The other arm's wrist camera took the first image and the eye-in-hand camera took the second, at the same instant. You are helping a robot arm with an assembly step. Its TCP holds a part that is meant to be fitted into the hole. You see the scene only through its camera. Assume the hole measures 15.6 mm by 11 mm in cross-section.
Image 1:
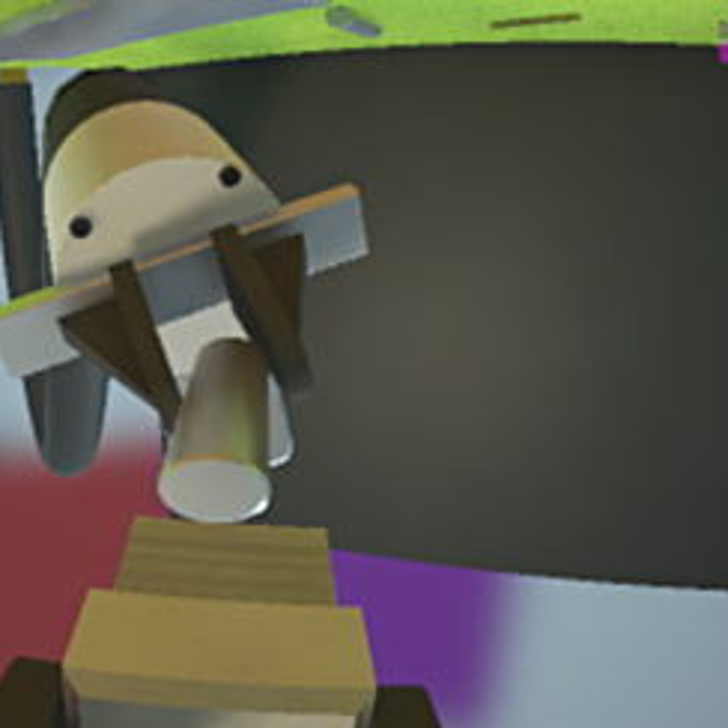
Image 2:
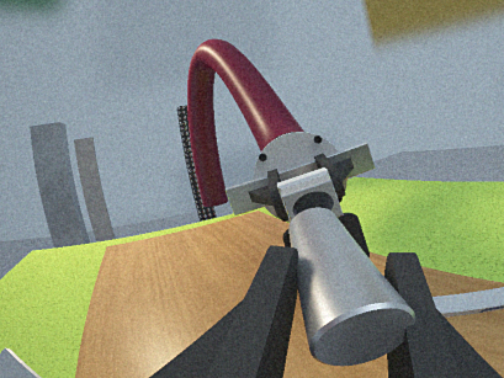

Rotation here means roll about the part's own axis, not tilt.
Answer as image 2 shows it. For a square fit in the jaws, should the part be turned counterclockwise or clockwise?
clockwise
